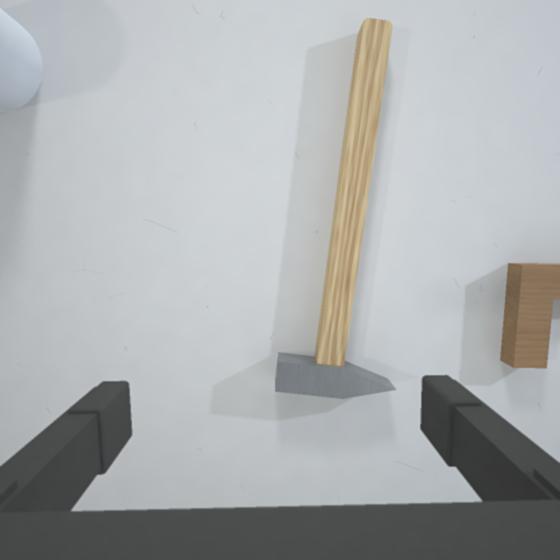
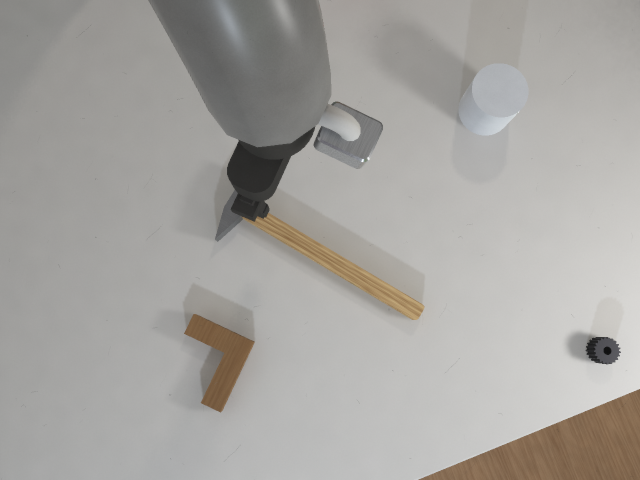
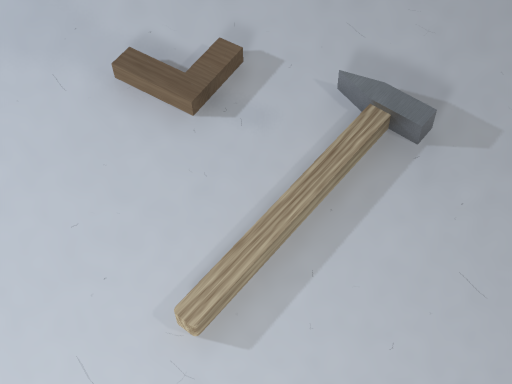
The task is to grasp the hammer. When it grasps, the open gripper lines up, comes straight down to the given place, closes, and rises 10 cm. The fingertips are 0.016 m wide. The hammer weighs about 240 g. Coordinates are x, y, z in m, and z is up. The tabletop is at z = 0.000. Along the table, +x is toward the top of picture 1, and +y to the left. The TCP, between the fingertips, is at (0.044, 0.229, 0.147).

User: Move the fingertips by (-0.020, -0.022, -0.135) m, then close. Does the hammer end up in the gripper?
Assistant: Yes

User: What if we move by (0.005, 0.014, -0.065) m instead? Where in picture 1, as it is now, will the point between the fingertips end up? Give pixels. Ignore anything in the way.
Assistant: (245, 336)

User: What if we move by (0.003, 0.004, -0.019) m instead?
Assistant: (265, 373)
